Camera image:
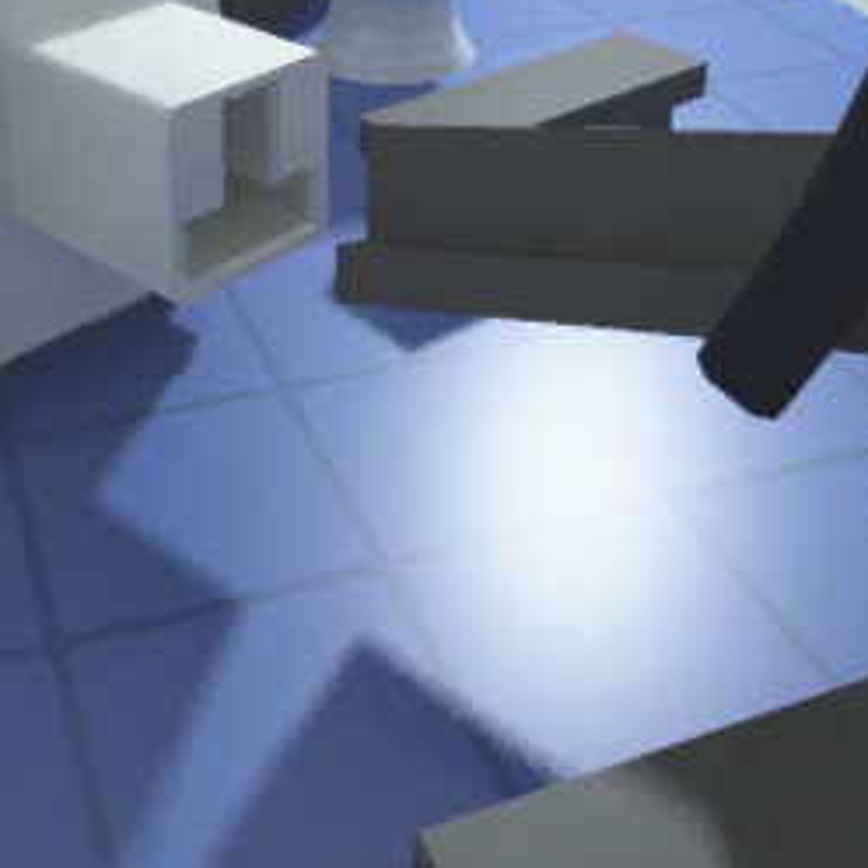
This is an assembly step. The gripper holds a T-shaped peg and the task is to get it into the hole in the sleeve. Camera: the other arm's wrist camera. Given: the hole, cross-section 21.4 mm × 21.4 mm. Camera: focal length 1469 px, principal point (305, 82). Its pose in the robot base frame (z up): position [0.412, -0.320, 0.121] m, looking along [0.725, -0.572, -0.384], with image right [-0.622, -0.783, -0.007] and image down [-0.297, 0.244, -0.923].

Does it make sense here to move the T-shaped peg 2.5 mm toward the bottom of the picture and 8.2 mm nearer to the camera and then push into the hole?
Not yet. Tilt the T-shaped peg's rear end 17° toward the bottom of the picture and 4° nearer to the camera, pivoting on its tip. Twist it 19° anticlockwise, as seen from its rear end. Then make that move, and guide it straight in.
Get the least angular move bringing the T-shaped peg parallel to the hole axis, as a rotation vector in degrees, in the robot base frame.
[2, -12, -13]
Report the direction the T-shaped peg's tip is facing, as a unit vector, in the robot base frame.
[0.92, 0.34, -0.20]
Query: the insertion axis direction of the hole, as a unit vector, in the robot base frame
[0.99, 0.13, 0.00]
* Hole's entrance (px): (252, 177)
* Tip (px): (377, 208)
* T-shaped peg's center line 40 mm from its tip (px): (702, 226)
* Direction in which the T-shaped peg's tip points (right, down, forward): [-0.84, 0.00, 0.54]
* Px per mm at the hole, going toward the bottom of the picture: 8.2
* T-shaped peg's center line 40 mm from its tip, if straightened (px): (665, 331)
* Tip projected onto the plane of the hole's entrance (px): (299, 175)
